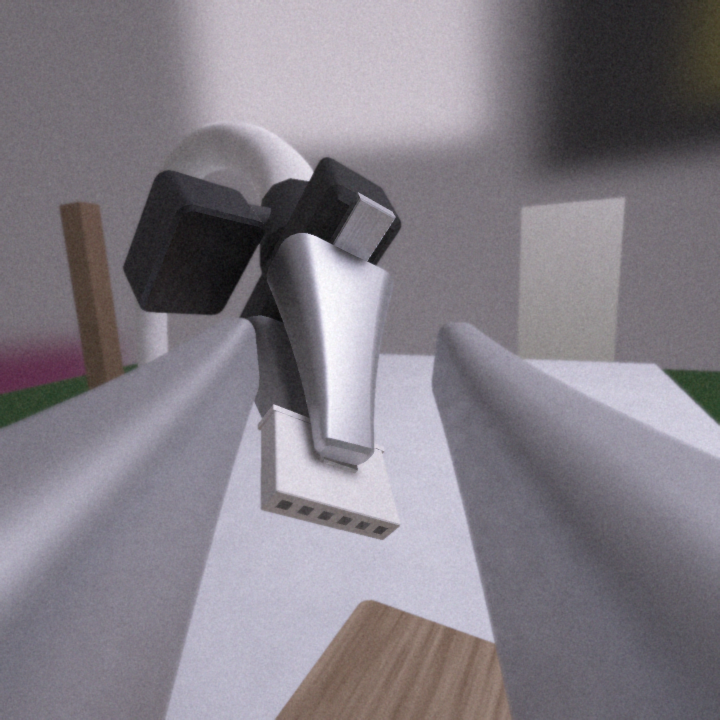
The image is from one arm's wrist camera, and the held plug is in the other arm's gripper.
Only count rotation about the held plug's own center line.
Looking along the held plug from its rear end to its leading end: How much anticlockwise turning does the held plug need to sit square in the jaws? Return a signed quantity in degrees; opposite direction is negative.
-6
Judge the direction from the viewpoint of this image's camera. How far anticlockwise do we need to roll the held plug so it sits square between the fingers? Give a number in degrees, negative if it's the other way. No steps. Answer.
6
